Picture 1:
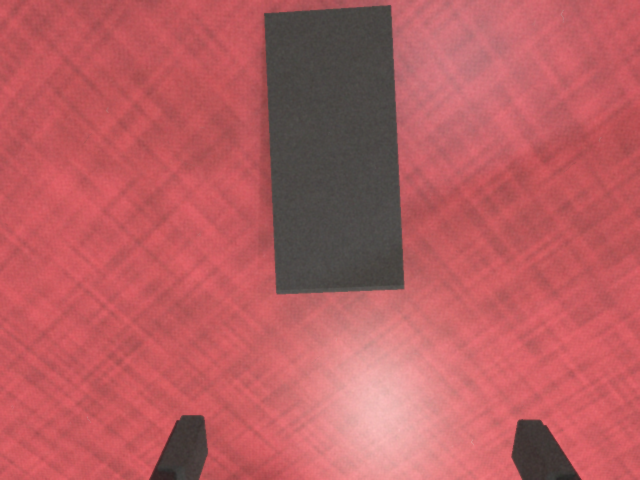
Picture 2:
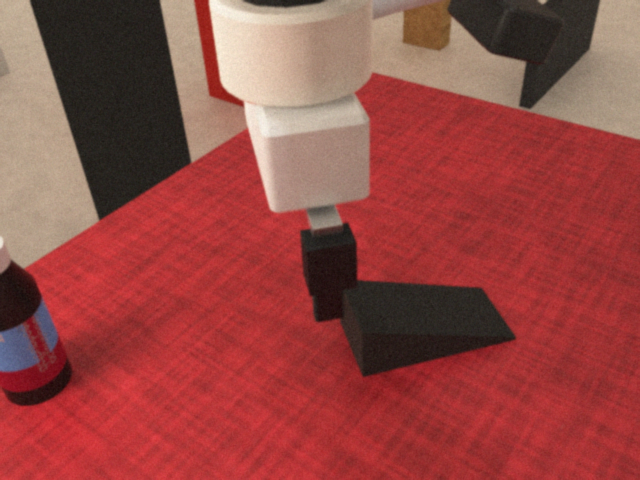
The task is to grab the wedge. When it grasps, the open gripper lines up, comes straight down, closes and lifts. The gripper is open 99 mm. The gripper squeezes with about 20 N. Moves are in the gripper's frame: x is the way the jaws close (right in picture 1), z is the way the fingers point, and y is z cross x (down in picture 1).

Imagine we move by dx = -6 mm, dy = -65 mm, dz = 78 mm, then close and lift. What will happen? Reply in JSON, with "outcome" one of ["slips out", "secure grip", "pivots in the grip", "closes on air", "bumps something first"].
{"outcome": "secure grip"}

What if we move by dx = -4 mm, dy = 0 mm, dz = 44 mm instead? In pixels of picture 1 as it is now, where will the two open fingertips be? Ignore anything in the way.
[225, 357] and [462, 359]
